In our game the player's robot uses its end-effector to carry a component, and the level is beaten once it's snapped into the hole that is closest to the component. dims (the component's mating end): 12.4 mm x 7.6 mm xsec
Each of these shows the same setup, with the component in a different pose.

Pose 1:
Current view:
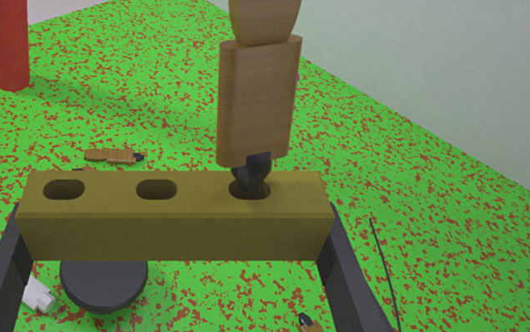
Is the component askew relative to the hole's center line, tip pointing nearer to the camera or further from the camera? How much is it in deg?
13.6° nearer
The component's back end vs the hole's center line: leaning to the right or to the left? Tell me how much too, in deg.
4.6° left
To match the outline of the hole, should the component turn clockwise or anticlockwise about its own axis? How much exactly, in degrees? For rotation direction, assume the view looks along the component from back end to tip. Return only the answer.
18.2° clockwise
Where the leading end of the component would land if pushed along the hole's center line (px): [249, 189]
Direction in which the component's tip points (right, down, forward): [0.02, 0.88, 0.47]
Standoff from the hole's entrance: 0.8 mm

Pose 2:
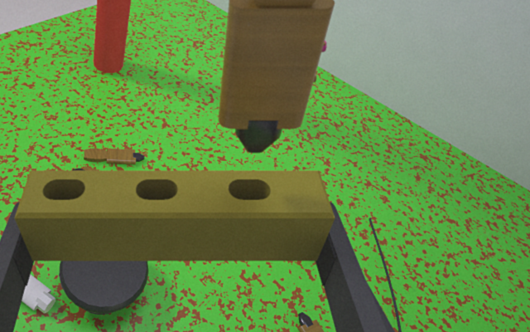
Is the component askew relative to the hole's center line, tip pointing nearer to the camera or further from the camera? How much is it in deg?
0.0°
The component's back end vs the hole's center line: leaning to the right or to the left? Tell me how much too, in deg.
0.0°
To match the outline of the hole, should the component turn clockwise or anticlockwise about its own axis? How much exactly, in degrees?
0.0°
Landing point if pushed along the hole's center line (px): [248, 181]
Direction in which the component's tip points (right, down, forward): [0.00, 0.74, 0.68]
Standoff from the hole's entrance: 14.3 mm

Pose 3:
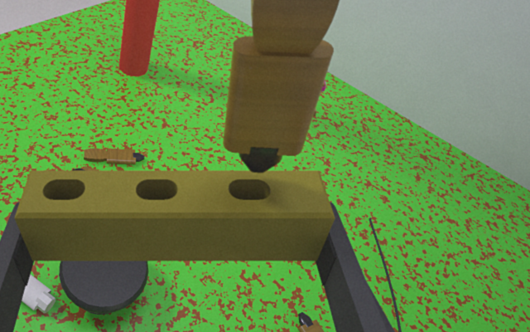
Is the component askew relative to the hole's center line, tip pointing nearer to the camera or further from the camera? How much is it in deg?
4.2° further
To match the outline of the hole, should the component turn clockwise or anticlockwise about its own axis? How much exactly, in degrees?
4.5° anticlockwise
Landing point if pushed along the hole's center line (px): [255, 177]
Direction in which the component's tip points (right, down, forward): [0.01, 0.69, 0.73]
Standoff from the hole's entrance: 4.3 mm

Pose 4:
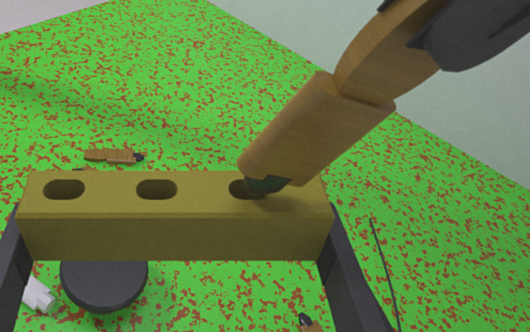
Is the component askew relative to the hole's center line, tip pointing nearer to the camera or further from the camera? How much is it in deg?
0.8° further
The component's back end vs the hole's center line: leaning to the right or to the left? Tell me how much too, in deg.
23.7° right
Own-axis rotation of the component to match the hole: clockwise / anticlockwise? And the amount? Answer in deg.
3.8° clockwise
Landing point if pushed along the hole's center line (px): [250, 195]
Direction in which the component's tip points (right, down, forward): [-0.38, 0.59, 0.71]
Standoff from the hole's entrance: 2.2 mm
